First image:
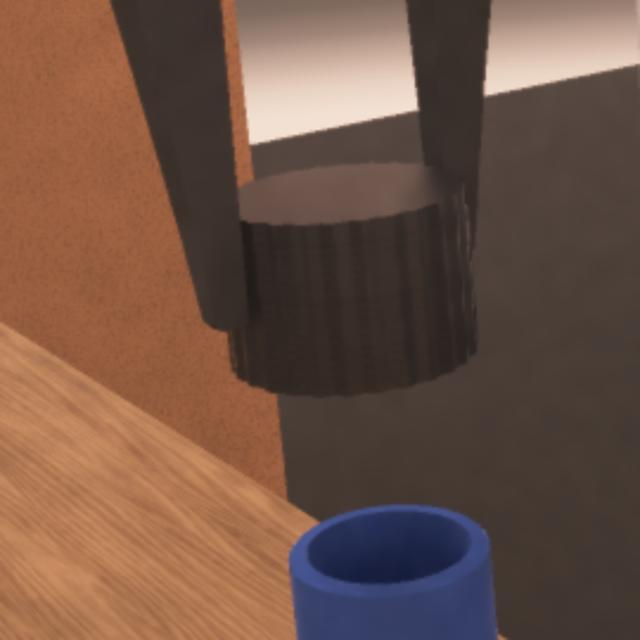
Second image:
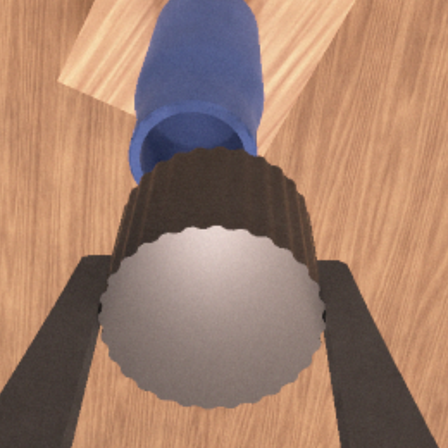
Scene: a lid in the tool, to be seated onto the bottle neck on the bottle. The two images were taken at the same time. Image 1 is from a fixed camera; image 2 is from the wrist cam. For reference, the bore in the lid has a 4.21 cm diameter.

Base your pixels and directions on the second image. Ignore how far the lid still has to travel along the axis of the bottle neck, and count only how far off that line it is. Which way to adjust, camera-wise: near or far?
Far.
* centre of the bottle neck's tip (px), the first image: [388, 545]
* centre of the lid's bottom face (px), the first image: [354, 352]
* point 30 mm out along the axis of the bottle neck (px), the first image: [375, 405]
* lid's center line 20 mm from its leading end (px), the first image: [344, 252]
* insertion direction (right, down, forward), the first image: [0.10, 0.98, 0.18]
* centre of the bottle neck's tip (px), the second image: [192, 159]
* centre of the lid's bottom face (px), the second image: [216, 229]
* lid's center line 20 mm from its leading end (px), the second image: [213, 283]
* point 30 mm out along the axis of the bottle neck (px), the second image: [186, 216]
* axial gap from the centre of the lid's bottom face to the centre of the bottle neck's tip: 45 mm
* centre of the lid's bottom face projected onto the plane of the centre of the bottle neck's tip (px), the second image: [219, 142]
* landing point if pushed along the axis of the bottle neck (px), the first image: [375, 569]
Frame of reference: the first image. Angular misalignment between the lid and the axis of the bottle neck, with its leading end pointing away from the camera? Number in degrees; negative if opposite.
0.0
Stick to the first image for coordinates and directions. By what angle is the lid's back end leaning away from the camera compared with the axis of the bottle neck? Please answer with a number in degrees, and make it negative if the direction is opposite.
0.0
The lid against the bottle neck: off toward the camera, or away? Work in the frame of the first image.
toward the camera
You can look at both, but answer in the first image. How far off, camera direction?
10 mm too close to the camera.
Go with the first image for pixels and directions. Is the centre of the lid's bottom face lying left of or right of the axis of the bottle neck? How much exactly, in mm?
3 mm left
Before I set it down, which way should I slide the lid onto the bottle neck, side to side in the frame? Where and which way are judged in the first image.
Right
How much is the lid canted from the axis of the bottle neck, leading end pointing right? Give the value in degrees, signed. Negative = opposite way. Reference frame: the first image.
0.0
